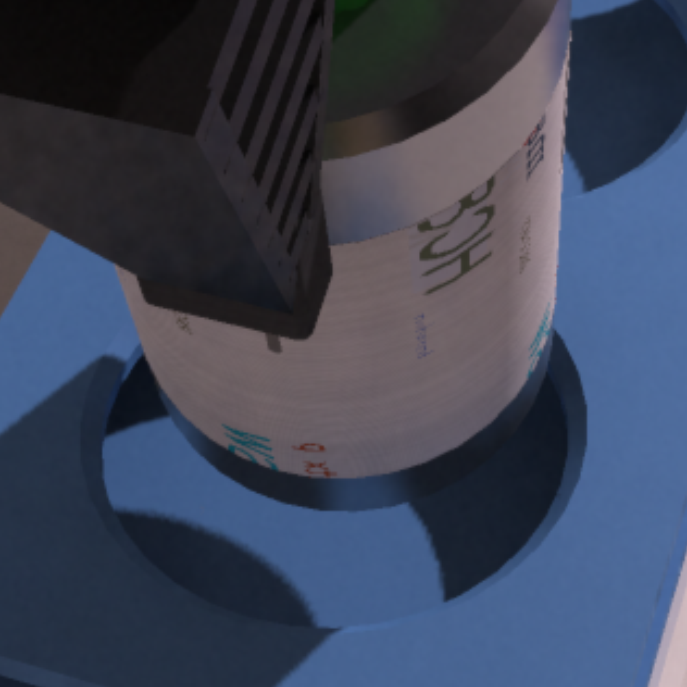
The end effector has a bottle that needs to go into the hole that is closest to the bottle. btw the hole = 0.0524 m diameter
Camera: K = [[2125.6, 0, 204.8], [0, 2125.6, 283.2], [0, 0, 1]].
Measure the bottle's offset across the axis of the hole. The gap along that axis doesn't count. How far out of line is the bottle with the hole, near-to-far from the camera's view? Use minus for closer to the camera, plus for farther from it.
+6 mm
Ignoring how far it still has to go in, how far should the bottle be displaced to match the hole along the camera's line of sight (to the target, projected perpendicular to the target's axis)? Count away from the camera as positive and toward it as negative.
-6 mm
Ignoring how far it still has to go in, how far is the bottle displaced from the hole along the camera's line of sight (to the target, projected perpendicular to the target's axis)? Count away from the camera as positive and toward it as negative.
+6 mm
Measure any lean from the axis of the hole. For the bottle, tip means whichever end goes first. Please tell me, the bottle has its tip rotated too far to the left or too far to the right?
Too far to the right.
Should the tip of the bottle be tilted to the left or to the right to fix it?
The tip should be tilted to the left.
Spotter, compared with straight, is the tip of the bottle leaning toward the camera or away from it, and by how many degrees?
Away from the camera, 14.7°
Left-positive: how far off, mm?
-3 mm
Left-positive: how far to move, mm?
3 mm
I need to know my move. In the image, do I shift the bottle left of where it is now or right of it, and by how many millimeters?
Left of it, 3 mm
